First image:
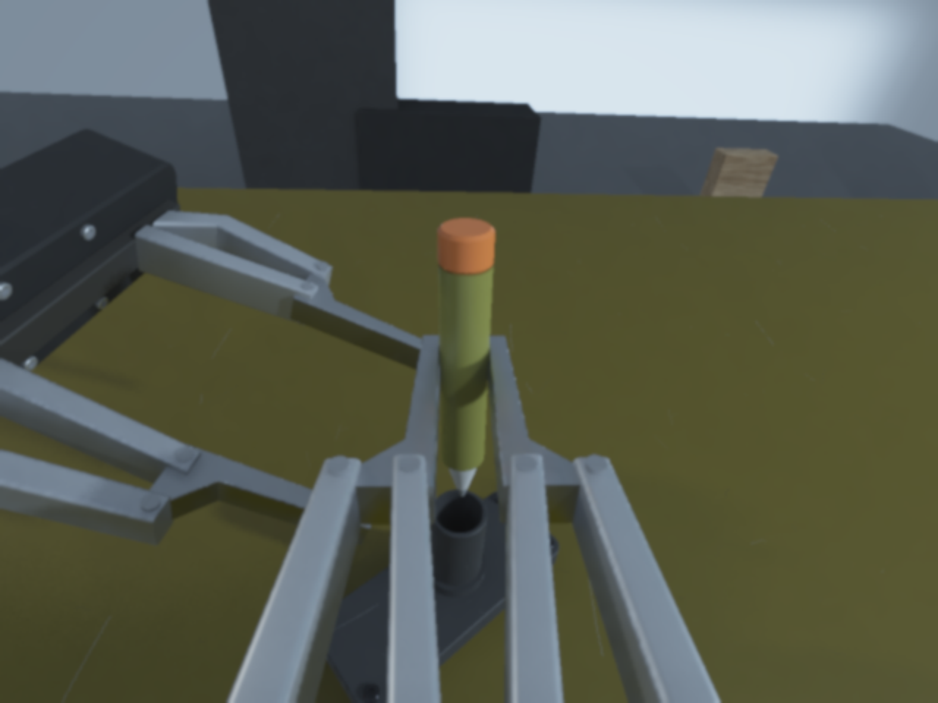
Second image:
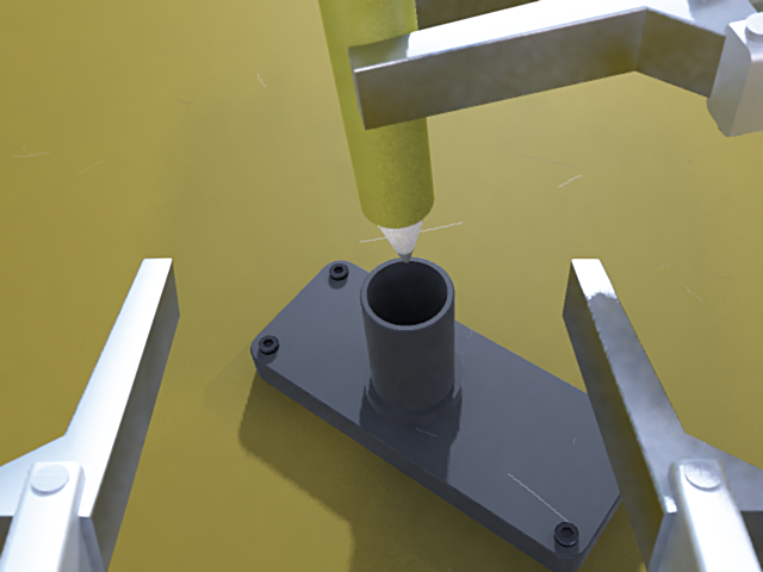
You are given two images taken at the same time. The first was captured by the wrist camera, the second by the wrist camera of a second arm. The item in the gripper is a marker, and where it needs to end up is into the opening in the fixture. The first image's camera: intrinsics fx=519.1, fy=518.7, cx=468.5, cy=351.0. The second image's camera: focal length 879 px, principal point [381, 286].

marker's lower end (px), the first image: [462, 495]
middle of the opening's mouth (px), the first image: [459, 511]
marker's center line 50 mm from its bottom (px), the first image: [463, 388]
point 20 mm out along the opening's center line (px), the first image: [462, 478]
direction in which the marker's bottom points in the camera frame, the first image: [-0.02, 0.82, 0.57]
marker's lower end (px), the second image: [406, 260]
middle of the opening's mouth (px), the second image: [407, 292]
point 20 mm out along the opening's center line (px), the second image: [402, 235]
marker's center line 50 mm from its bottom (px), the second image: [380, 89]
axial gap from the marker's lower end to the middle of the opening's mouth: 11.0 mm
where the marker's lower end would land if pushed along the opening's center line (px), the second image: [408, 290]
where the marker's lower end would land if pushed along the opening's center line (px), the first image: [460, 513]
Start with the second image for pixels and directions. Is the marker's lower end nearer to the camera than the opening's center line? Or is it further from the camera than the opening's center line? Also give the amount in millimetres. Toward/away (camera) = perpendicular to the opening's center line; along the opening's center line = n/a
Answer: further, 0.5 mm
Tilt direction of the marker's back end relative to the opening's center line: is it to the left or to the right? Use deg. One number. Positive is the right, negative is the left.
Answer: -3
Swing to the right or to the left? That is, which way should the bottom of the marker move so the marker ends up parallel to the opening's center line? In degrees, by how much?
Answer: left, 3°
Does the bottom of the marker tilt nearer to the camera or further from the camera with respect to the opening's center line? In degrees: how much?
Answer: further, 3°
